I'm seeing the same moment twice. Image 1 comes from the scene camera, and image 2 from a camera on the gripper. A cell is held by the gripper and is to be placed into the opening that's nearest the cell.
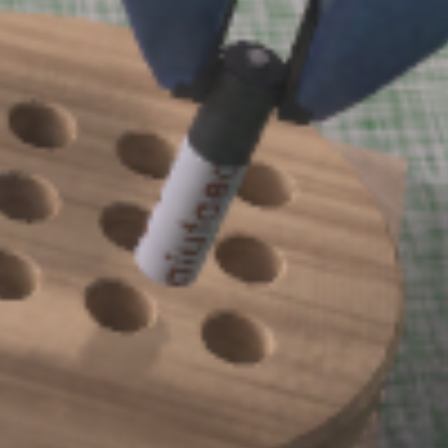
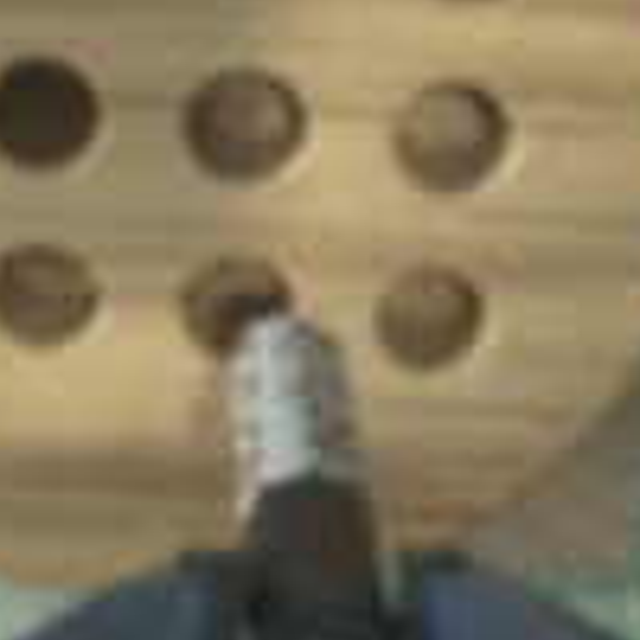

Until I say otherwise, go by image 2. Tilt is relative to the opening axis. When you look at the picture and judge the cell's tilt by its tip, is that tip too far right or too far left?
The tip is too far left.
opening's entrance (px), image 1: (120, 305)
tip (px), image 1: (166, 264)
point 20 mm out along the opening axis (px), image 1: (148, 216)
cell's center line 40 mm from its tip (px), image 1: (247, 82)
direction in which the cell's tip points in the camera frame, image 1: [-0.20, 0.74, 0.65]
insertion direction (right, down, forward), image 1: [-0.13, 0.75, 0.65]
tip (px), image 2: (289, 365)
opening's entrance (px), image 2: (239, 311)
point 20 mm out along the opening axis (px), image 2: (229, 414)
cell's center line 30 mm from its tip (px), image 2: (311, 550)
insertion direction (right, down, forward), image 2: [0.00, -0.52, 0.85]
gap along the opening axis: 10.9 mm
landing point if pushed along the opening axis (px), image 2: (290, 312)
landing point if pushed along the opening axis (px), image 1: (150, 312)

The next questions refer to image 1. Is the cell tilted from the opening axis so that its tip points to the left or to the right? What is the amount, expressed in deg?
left, 4°

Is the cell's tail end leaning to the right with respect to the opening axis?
yes
